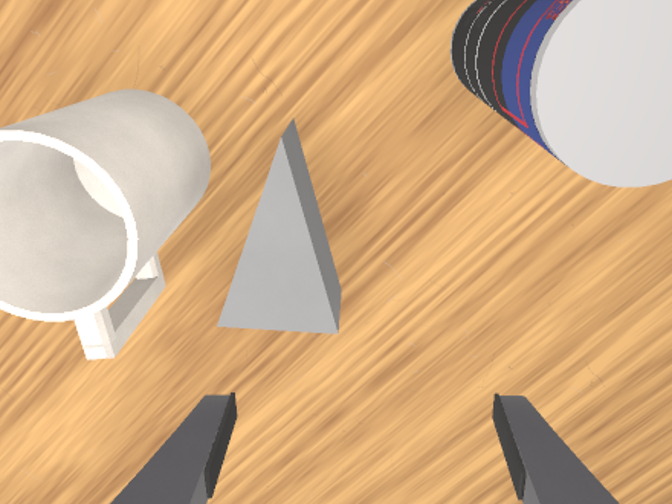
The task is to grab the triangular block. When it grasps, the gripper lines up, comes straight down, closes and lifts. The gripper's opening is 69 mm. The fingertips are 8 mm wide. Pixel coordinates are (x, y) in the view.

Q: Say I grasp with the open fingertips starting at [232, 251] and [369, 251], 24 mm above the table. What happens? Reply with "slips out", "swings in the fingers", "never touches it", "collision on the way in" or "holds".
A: holds
